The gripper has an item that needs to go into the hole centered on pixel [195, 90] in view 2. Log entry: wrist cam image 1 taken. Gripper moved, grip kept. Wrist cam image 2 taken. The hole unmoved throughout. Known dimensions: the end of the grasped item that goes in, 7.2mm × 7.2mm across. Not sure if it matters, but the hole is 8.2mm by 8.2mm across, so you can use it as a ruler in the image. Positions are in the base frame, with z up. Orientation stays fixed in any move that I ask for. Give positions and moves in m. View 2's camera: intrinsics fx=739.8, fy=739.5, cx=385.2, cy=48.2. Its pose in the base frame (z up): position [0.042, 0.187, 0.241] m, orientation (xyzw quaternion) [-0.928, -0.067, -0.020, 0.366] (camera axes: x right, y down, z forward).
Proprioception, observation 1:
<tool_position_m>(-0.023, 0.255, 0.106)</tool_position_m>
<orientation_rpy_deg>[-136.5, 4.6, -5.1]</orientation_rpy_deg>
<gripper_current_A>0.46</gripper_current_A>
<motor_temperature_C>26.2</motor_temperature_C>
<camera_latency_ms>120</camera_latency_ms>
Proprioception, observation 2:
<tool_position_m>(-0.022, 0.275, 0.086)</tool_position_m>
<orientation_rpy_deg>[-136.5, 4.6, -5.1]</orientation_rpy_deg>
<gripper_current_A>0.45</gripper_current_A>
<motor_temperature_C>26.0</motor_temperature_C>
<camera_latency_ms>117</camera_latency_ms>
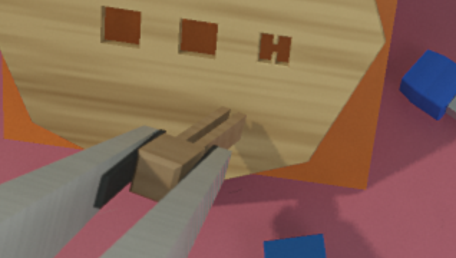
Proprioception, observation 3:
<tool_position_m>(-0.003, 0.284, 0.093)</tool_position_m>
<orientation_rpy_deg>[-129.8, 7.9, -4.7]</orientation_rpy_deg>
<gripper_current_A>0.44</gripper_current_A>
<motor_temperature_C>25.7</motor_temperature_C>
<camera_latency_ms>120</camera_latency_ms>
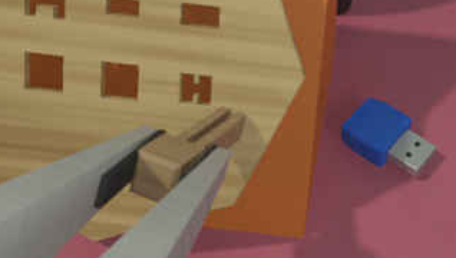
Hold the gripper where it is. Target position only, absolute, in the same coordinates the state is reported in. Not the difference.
(-0.003, 0.284, 0.093)

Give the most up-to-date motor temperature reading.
25.7 C

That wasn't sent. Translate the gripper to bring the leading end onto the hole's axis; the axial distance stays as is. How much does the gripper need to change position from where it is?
(-0.010, 0.004, 0.006)

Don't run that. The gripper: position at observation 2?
(-0.022, 0.275, 0.086)
